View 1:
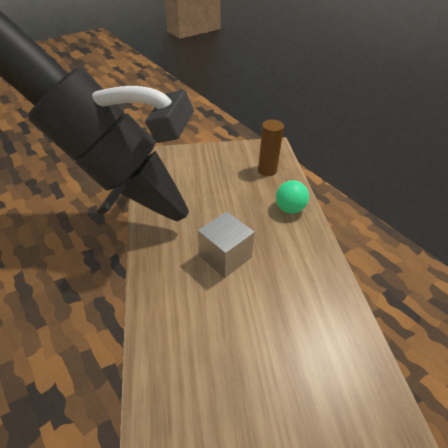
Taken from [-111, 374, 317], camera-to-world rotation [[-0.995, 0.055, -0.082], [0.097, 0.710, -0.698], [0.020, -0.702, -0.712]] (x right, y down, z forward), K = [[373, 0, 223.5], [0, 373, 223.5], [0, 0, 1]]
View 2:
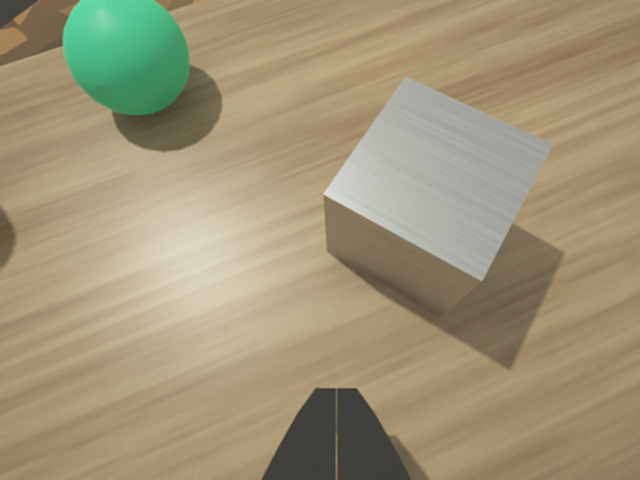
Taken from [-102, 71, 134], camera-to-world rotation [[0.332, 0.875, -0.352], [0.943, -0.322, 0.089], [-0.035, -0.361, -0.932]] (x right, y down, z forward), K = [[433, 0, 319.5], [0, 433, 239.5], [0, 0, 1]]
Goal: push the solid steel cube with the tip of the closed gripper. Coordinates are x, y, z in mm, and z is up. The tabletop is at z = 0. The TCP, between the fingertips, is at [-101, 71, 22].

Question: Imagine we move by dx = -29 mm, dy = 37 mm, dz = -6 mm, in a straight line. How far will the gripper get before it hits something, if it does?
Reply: About 34 mm

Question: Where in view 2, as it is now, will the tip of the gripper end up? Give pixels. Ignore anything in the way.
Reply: [423, 261]

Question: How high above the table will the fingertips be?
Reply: 16 mm

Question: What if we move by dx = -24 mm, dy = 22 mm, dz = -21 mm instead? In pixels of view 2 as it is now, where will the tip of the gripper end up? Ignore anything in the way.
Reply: [375, 306]

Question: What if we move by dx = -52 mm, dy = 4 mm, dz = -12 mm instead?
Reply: [288, 235]

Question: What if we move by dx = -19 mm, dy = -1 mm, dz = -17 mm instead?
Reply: [310, 347]
